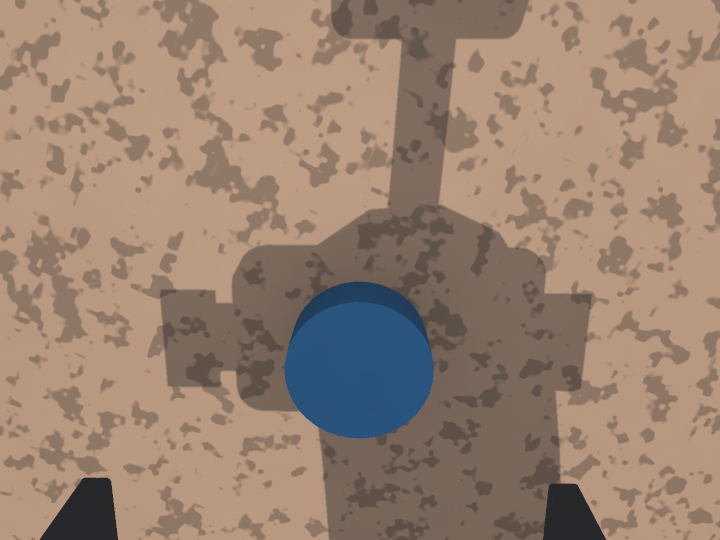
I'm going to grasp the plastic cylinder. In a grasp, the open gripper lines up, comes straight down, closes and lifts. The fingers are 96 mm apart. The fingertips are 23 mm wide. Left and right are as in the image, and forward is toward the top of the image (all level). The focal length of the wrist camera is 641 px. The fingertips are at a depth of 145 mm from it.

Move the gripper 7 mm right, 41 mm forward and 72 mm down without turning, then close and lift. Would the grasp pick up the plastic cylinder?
No.
